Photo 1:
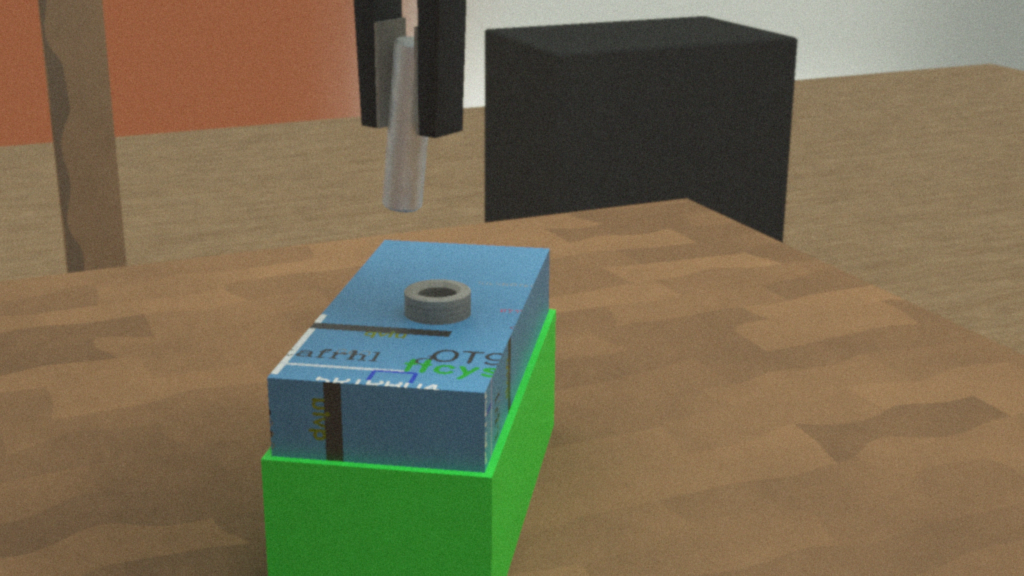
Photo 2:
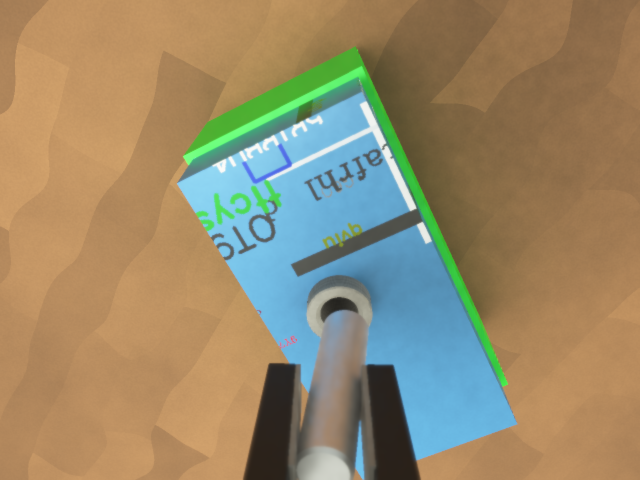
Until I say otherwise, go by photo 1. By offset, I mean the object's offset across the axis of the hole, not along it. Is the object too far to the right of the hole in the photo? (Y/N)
N
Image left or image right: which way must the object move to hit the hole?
Image right
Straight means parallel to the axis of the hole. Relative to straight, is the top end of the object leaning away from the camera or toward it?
It leans 3 degrees toward the camera.
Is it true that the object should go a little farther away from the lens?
Yes
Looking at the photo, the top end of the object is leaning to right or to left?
right
